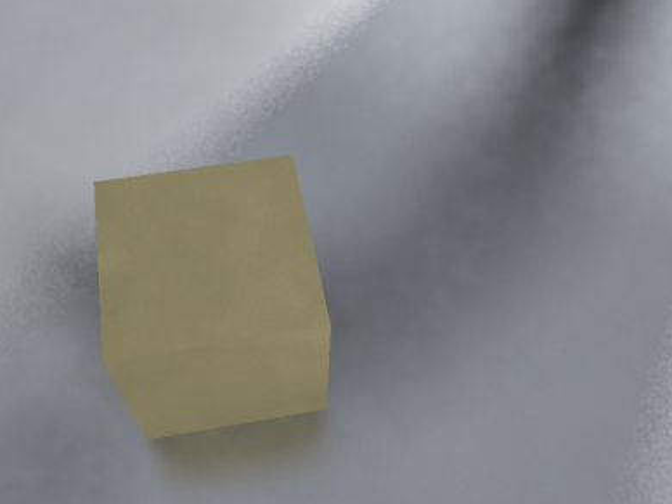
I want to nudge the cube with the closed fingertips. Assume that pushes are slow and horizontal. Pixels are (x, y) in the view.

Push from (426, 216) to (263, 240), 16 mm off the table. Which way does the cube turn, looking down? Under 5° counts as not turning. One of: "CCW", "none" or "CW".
CCW
